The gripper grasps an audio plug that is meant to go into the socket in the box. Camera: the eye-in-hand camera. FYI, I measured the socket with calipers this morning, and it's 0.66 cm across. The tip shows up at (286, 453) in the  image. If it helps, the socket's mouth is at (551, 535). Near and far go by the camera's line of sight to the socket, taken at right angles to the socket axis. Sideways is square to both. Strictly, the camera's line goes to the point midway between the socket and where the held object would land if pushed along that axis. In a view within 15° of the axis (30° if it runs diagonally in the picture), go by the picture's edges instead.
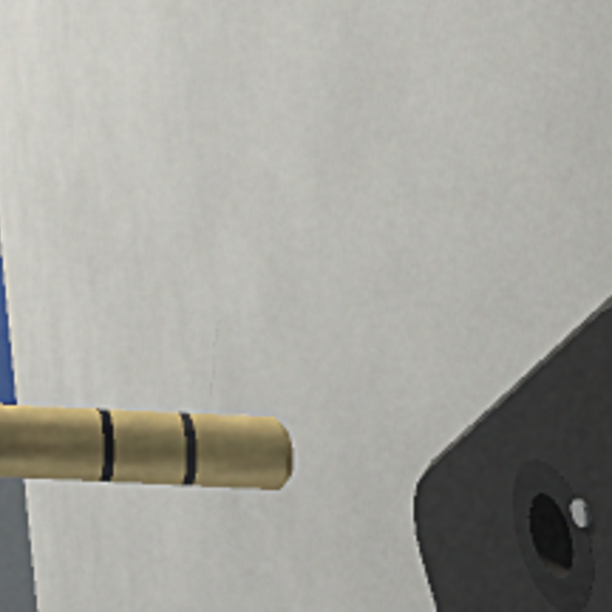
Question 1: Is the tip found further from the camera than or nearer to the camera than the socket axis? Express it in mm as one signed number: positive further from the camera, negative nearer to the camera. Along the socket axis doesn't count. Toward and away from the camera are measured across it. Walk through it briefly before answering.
Tip at (286, 453), socket at (551, 535)
Gap along the axis ≈ 18.4 mm
Pushed straight in, it lands at (479, 447)
Its miss has a component of 53.2 px further from the camera
Scale that way ≈ 5.49 px/mm
Offset = 53.2 / 5.49 = 9.7 mm
=> 9.7
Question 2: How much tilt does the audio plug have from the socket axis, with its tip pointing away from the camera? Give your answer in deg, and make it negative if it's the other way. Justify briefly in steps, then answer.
If it were straight, the audio plug would be seen about 71° from end-on
It's seen about 74° from end-on
Its tail end leans 74 - 71 = 3° further from the camera, so its tip points nearer to the camera
=> -3
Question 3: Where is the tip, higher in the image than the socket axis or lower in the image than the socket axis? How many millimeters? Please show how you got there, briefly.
Tip at (286, 453), socket at (551, 535)
Gap along the axis ≈ 18.4 mm
Pushed straight in, it lands at (479, 447)
Its miss has a component of 90.8 px toward the top of the picture
Scale that way ≈ 12.42 px/mm
Offset = 90.8 / 12.42 = 7.3 mm
=> Higher, 7.3 mm
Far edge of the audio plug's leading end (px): (279, 454)
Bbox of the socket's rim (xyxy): [529, 493, 573, 577]
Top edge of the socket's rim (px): (541, 493)
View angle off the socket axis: 62°
